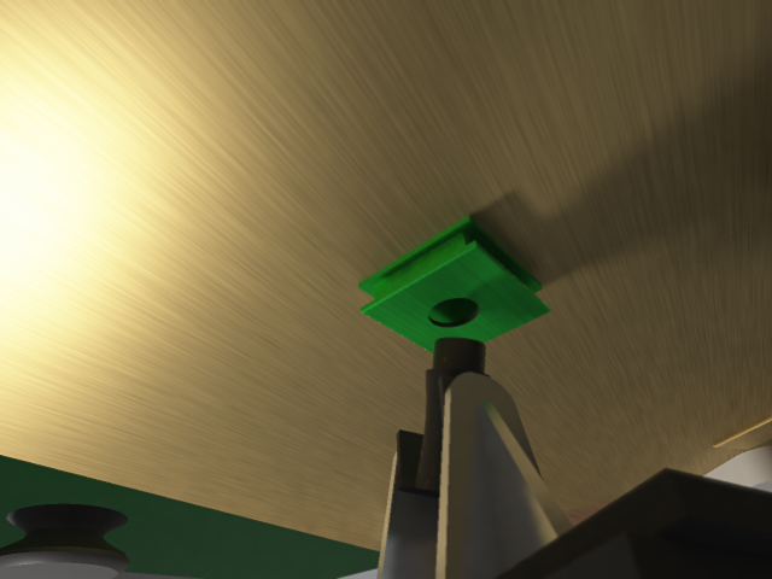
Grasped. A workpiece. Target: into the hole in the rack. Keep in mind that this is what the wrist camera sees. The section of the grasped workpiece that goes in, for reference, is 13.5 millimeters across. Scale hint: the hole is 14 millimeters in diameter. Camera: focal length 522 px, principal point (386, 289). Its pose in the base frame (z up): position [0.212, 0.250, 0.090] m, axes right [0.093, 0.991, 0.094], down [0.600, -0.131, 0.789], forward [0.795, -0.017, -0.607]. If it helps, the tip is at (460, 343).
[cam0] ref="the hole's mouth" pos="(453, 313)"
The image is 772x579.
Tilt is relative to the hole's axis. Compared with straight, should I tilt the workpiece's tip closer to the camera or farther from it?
Farther from the camera.

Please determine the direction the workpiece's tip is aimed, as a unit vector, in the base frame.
[-0.31, 0.23, -0.92]

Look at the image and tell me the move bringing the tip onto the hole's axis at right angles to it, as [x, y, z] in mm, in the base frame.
[0.1, 0.0, 0.0]

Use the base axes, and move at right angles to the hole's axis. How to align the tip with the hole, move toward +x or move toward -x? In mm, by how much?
+x, 0.1 mm

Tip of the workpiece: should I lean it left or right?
Left.

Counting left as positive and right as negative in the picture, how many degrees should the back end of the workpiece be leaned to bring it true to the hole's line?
-16°

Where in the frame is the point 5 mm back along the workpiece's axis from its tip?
(458, 361)

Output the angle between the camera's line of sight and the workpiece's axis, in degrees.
77 deg

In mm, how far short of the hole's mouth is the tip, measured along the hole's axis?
9.6 mm

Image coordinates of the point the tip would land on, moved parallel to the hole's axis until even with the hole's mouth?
(453, 313)

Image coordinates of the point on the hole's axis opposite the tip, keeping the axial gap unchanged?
(460, 343)

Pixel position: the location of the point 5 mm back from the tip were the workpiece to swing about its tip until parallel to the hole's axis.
(463, 359)
